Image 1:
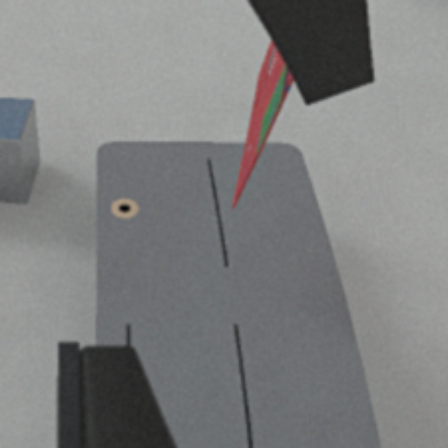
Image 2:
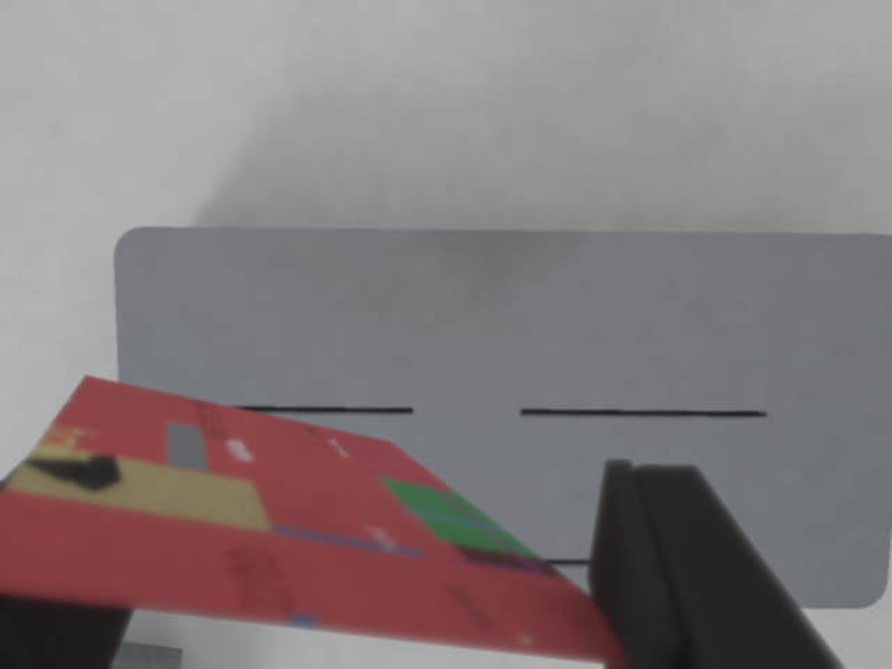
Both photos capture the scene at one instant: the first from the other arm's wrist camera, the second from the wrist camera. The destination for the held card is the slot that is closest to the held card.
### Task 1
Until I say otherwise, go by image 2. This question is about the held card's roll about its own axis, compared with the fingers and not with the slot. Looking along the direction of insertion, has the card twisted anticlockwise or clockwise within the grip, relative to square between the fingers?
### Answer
clockwise
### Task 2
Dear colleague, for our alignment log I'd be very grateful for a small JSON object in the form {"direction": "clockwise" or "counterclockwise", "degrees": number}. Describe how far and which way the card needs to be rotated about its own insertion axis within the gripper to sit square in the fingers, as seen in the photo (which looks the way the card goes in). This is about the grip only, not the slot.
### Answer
{"direction": "counterclockwise", "degrees": 16}
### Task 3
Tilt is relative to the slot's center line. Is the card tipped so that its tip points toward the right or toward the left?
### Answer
Its tip points toward the left.
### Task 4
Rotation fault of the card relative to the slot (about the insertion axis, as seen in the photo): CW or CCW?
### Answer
CW
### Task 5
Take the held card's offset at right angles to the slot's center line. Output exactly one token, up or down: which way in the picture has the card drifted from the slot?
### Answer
up
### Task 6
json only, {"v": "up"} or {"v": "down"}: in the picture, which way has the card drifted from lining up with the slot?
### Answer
{"v": "up"}
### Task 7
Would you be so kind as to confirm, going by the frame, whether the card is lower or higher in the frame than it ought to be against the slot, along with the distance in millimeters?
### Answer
Higher, 6.3 mm
